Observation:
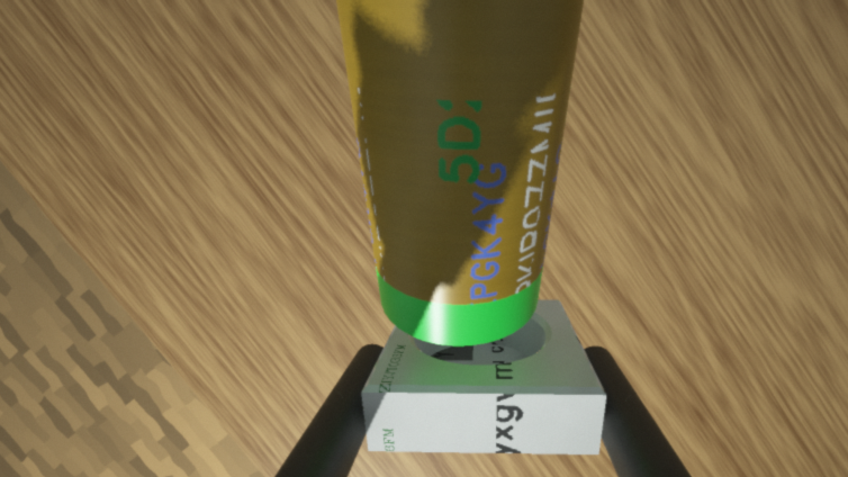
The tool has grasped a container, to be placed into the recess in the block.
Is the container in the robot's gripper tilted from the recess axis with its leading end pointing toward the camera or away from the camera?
away

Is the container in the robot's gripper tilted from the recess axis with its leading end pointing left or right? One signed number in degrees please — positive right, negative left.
-1

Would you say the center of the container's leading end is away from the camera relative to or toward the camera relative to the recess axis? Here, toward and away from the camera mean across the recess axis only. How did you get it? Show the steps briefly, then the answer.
Leading end at [459, 295], recess at [479, 327]
Gap along the axis ≈ 20.6 mm
Pushed straight in, it lands at [460, 352]
Its miss has a component of 24.5 px toward the camera
Scale that way ≈ 1.3 px/mm
Offset = 24.5 / 1.3 = 18.8 mm
=> toward
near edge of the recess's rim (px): [481, 361]
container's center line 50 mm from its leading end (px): [460, 133]
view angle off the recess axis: 64°
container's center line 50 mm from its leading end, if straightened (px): [457, 127]
